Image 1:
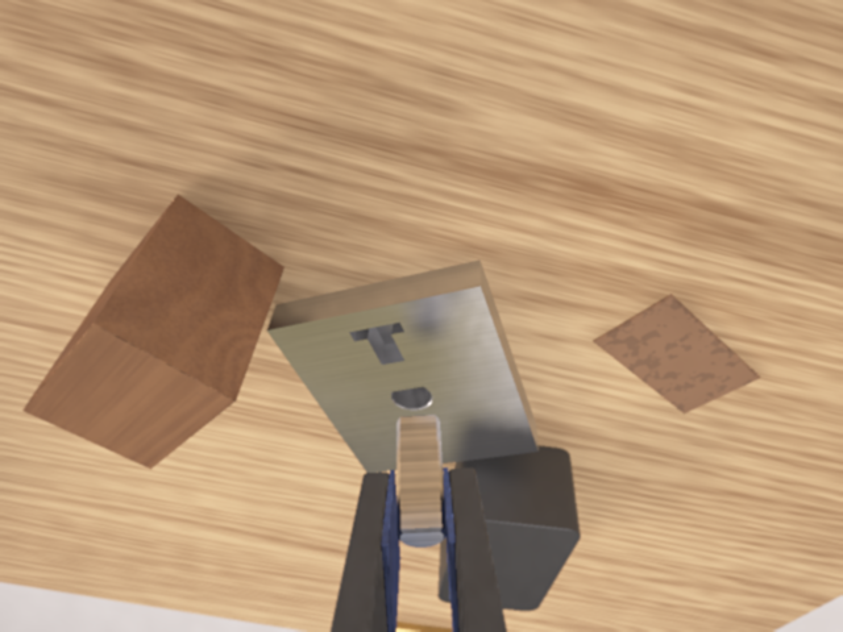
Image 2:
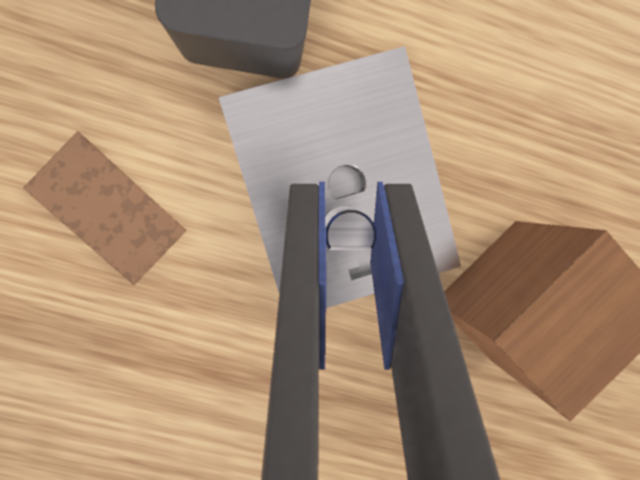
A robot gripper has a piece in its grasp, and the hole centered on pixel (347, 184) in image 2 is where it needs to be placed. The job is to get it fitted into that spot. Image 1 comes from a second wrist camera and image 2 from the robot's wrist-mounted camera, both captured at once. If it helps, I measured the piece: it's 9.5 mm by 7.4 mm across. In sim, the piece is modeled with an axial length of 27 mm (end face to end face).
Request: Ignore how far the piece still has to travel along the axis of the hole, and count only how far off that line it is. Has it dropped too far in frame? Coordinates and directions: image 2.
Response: Yes
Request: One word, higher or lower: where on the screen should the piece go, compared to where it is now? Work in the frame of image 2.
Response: higher
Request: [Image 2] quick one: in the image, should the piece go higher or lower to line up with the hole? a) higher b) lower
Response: a
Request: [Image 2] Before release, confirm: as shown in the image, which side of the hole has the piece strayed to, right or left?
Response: Left
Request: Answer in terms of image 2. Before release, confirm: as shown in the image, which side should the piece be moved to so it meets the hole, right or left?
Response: Right
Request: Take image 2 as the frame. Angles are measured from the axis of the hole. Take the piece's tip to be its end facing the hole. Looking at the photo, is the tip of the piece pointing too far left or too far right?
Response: It's pointing too far right.
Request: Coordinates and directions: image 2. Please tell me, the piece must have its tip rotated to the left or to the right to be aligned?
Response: To the left.
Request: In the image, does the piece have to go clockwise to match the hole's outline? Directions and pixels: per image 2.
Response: No.
